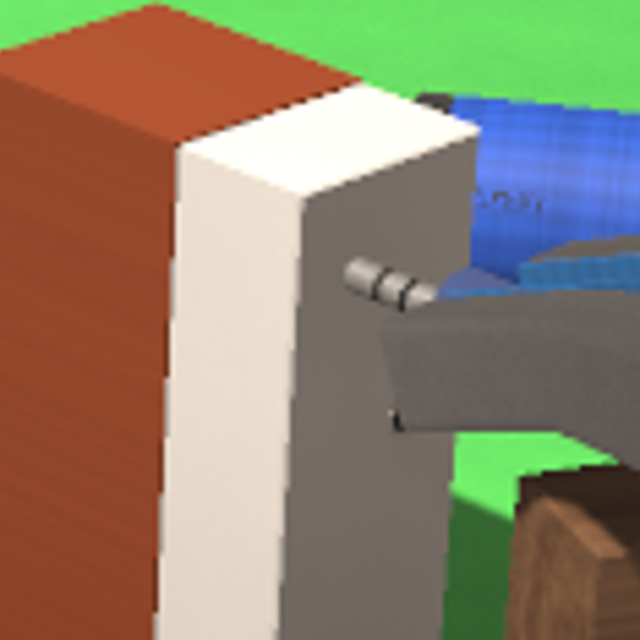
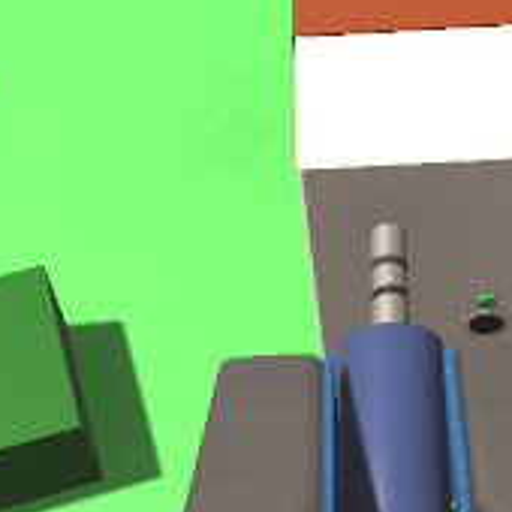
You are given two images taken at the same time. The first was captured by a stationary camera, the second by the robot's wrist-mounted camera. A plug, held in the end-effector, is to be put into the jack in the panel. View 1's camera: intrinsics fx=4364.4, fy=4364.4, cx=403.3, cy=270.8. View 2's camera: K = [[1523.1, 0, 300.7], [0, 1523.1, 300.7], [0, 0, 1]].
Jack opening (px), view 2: (486, 324)
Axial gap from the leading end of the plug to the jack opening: 0.2 mm
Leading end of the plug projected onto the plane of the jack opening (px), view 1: (350, 272)
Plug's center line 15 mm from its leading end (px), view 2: (391, 359)
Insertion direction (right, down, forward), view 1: [-0.75, -0.30, 0.58]
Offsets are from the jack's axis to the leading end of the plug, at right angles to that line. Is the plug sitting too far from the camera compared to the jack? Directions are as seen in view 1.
No
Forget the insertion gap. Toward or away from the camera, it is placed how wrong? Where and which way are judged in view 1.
Too much toward the camera
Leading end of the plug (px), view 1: (352, 273)
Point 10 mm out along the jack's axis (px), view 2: (493, 405)
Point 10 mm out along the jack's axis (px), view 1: (480, 445)
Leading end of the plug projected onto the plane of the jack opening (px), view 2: (388, 228)
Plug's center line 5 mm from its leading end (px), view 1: (389, 288)
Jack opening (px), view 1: (405, 413)
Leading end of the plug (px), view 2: (388, 230)
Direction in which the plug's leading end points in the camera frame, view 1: [-0.74, -0.30, 0.60]
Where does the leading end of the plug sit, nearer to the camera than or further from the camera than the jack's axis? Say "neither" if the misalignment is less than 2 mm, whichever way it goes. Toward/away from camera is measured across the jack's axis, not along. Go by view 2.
Nearer
